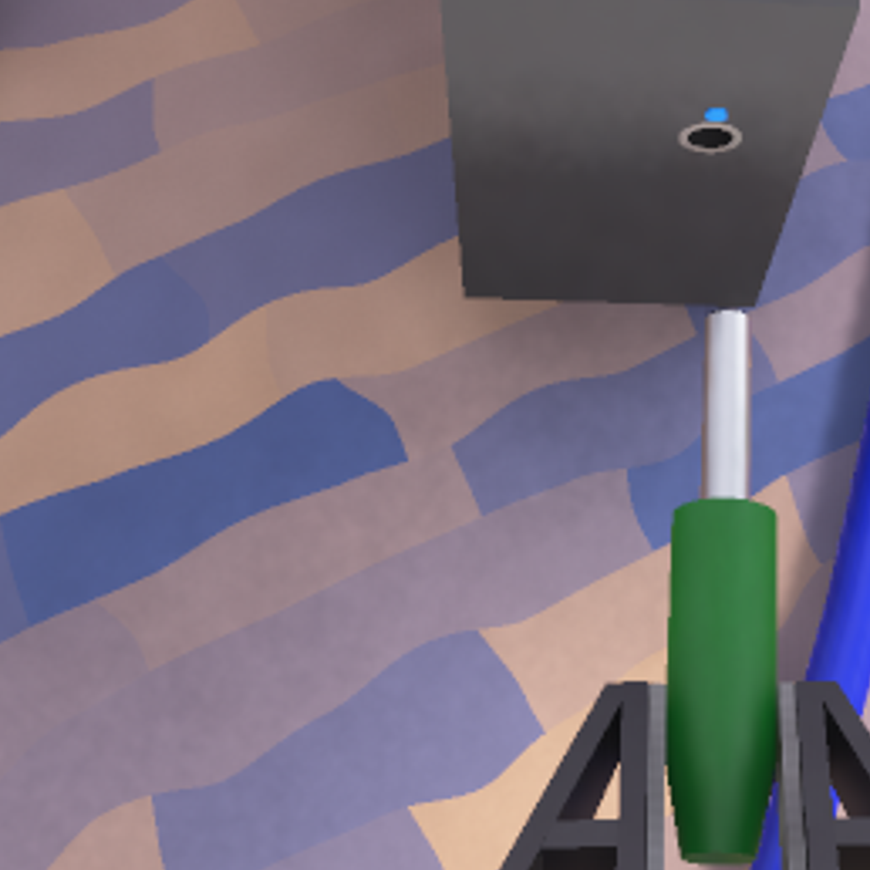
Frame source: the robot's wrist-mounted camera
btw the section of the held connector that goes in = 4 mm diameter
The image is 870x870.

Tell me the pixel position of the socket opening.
x=710, y=137
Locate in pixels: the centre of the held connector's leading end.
x=728, y=315
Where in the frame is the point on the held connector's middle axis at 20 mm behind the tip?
x=724, y=540
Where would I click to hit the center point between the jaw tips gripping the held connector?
x=720, y=707
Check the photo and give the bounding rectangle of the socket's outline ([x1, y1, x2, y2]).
[687, 127, 733, 148]
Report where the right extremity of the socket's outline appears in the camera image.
x=733, y=137
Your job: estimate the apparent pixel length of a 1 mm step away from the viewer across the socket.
5.0
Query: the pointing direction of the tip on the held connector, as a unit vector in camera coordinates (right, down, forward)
[0.01, -0.84, 0.54]
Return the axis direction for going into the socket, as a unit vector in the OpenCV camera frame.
[-0.02, -0.89, 0.45]
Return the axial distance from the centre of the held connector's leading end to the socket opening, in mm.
18.1
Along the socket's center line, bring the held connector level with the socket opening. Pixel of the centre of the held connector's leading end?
x=726, y=129
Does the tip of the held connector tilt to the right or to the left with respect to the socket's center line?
Right
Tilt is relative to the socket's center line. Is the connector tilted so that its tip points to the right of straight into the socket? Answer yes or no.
yes
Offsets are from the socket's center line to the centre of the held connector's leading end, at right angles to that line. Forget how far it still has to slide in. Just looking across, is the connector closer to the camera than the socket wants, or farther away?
closer
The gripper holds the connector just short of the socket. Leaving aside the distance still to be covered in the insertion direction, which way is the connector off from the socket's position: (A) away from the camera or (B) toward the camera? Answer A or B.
B
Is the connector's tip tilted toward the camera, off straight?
No.
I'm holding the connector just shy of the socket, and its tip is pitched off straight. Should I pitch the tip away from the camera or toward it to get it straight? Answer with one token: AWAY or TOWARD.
TOWARD
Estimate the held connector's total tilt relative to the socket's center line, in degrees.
6
